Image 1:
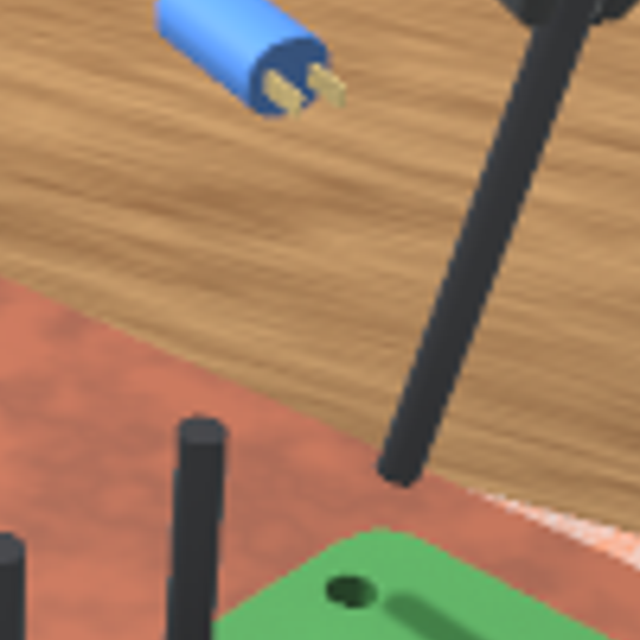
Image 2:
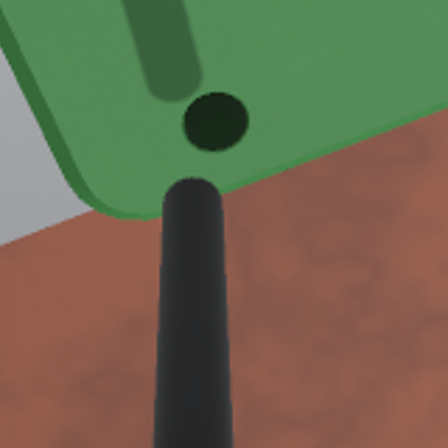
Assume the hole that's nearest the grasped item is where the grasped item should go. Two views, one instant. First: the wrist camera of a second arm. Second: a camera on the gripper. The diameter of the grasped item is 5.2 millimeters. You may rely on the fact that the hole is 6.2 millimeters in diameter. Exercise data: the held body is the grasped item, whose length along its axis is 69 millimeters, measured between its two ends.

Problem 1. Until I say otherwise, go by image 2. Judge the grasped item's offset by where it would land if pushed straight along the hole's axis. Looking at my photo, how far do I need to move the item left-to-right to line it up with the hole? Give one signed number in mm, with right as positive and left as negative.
+4 mm
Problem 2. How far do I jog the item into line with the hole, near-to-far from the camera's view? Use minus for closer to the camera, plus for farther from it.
+1 mm
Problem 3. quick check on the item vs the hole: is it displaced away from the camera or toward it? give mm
toward the camera, 1 mm
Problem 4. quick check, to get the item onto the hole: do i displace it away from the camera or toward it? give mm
away from the camera, 1 mm
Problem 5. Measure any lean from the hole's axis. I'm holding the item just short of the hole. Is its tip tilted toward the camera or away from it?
Away from the camera.
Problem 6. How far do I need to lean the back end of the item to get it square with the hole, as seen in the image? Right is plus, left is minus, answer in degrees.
5°
